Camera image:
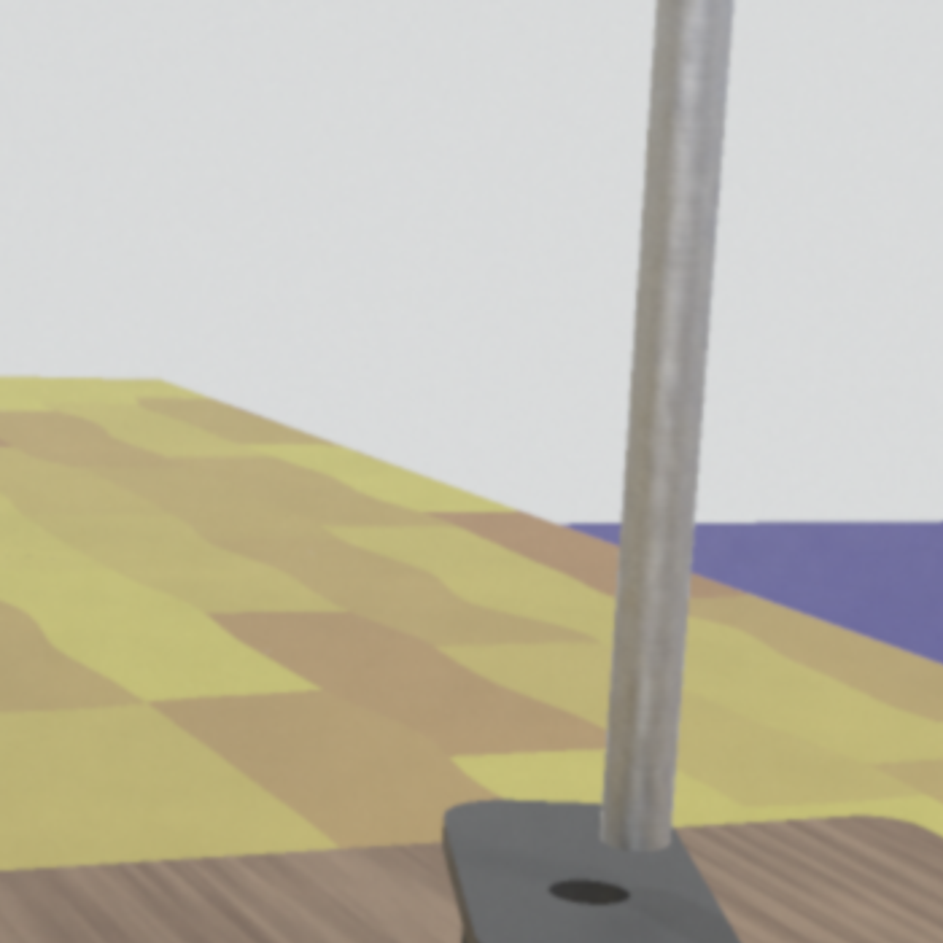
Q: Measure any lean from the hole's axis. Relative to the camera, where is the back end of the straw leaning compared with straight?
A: Toward the camera
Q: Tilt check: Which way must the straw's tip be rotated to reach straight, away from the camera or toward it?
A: The tip must be rotated 6° toward the camera.
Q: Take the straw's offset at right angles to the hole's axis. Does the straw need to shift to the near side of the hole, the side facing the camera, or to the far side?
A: near
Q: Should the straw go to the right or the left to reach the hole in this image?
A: The left
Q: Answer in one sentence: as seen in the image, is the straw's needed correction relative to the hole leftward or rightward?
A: Its needed correction is leftward.
